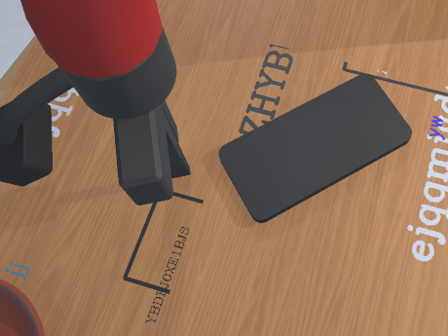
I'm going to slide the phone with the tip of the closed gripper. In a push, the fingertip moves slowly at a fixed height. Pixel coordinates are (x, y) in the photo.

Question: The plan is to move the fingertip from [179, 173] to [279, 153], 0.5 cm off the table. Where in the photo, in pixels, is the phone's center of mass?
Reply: [315, 144]

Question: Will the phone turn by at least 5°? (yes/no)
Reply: no
